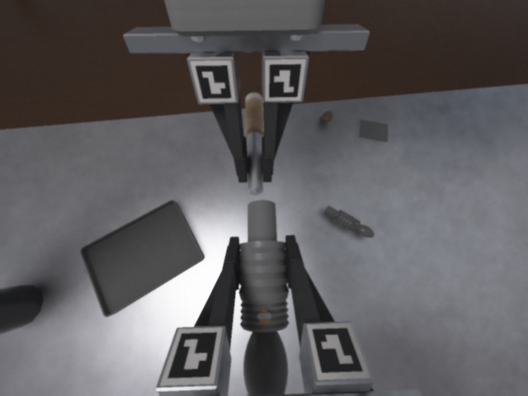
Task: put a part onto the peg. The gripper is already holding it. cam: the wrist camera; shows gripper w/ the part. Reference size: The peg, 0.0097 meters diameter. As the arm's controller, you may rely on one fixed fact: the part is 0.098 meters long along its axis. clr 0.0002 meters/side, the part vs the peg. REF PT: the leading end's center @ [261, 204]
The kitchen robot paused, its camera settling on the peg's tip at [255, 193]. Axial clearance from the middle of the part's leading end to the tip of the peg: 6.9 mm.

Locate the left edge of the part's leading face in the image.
[247, 205]
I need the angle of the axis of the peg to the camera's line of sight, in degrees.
68.3°
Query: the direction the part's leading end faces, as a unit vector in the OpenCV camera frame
[-0.03, -0.94, 0.35]
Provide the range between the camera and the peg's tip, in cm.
12.6 cm
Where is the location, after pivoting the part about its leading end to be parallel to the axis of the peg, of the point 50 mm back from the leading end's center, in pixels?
[263, 294]
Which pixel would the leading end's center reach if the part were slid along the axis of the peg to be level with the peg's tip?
[261, 194]
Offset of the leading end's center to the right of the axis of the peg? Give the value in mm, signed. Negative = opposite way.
3.6
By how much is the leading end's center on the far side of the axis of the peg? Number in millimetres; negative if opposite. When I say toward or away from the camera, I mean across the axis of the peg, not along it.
1.1
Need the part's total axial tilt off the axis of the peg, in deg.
0.0°
